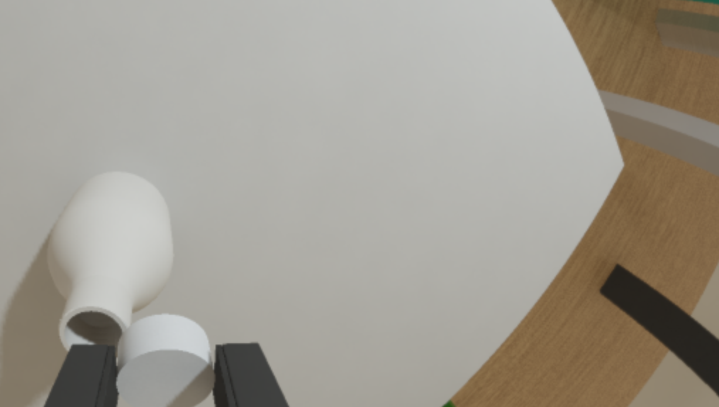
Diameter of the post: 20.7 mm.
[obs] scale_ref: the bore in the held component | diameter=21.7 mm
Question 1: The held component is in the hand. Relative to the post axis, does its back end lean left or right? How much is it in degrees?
Right, 2.2°
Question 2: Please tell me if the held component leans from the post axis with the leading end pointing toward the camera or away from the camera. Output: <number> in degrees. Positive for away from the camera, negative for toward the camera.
-6.5
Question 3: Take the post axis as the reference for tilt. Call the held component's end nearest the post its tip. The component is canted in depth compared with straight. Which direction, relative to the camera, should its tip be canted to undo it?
Away from the camera
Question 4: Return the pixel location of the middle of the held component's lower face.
(163, 348)
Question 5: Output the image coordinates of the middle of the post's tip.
(93, 336)
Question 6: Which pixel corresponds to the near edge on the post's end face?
(94, 306)
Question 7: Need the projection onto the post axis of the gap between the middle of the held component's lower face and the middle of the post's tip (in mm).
6.2 mm
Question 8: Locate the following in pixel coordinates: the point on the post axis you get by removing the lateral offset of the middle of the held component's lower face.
(91, 349)
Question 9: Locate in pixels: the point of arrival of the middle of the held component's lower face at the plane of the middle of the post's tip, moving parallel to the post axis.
(162, 335)
